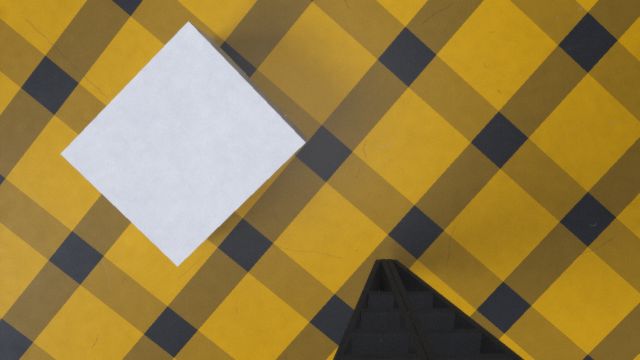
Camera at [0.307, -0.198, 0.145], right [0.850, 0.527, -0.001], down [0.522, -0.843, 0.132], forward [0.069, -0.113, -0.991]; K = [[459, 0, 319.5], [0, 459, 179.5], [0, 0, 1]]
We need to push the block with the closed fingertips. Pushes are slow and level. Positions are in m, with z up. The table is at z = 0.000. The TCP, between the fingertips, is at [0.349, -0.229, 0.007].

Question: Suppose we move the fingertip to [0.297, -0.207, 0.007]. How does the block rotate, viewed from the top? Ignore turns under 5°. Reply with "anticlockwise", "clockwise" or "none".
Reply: anticlockwise
